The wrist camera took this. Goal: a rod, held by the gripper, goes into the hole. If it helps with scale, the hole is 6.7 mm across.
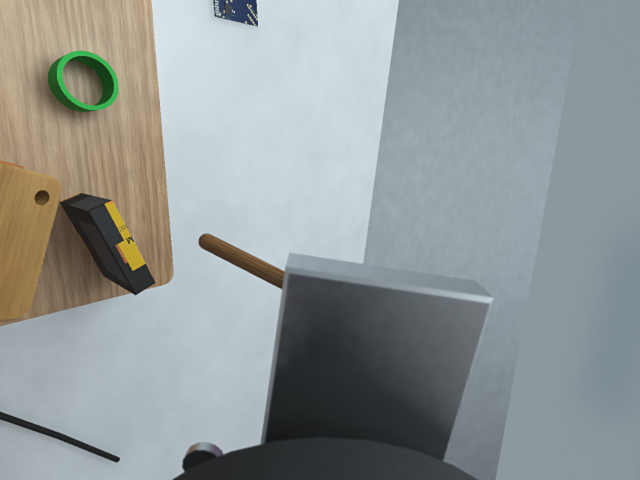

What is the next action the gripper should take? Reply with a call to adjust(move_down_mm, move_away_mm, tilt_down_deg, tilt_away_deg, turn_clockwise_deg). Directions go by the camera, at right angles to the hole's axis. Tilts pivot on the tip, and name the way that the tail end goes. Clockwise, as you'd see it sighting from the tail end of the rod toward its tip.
adjust(0.0, 0.0, -11, -2, 0)
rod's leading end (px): (200, 238)
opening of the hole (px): (42, 197)
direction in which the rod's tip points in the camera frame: [-0.88, -0.41, 0.23]
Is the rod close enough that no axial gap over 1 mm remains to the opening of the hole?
no
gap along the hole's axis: 81 mm
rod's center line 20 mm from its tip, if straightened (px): (246, 250)
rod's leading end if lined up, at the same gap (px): (200, 238)
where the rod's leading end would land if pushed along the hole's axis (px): (42, 197)
